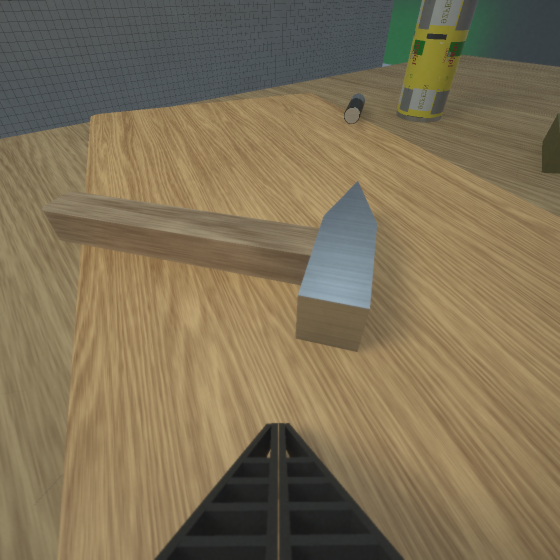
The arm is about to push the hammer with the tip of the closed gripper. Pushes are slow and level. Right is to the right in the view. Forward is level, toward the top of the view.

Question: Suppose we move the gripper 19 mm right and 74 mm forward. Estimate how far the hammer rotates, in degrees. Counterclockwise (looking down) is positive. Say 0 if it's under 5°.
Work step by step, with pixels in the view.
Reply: The push goes from [278, 433] to [316, 282].
In the view, it goes mostly up.
The center of mass is at [325, 258]. Projected to the push's height, it's at [324, 267].
The push's line passes through the center of mass.
Pushing up, through the center of mass, slides it with almost no turn.
Answer: 0
